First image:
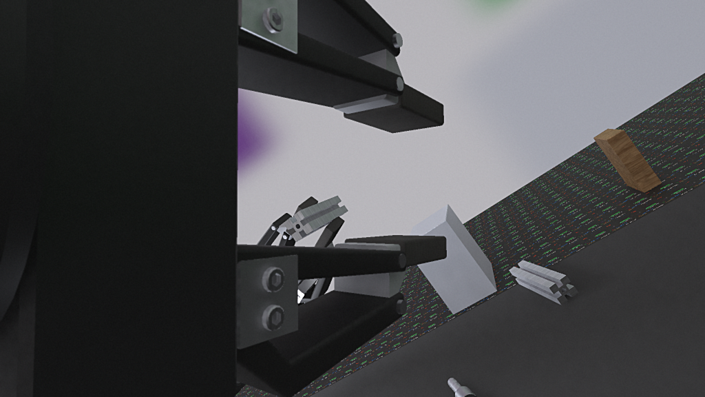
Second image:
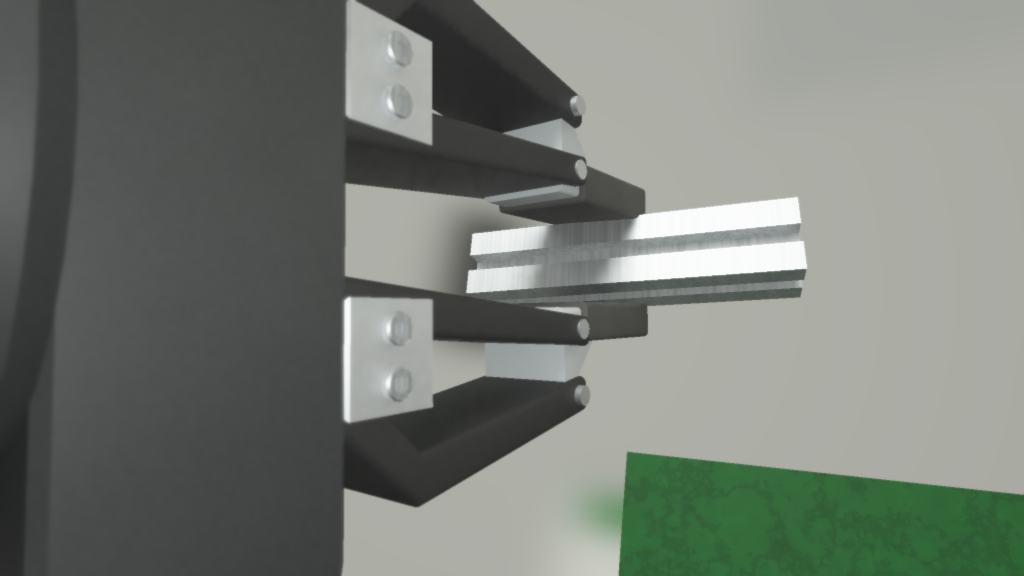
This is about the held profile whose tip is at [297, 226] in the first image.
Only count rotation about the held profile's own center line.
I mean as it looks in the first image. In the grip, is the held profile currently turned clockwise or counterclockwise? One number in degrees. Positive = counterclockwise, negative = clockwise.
-19.4

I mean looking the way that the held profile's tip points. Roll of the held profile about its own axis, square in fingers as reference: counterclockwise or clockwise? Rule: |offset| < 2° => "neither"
Counterclockwise

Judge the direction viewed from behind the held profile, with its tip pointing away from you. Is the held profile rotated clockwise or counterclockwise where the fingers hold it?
Counterclockwise

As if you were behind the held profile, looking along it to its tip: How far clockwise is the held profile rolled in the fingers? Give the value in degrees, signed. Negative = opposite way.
-19.4
